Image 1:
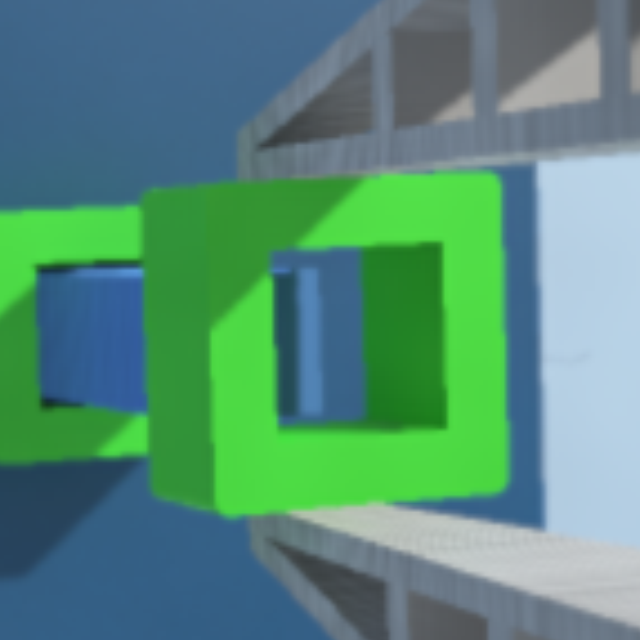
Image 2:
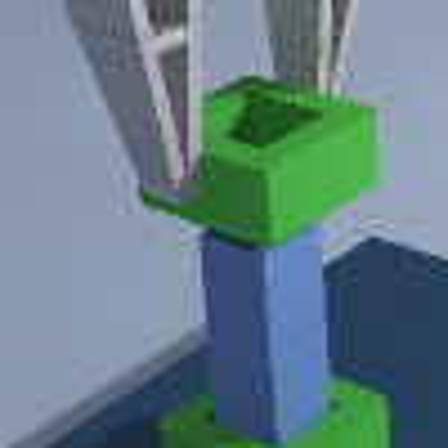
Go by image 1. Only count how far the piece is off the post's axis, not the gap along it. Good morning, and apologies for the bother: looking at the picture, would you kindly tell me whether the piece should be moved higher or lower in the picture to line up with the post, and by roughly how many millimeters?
Lower, by 1 mm
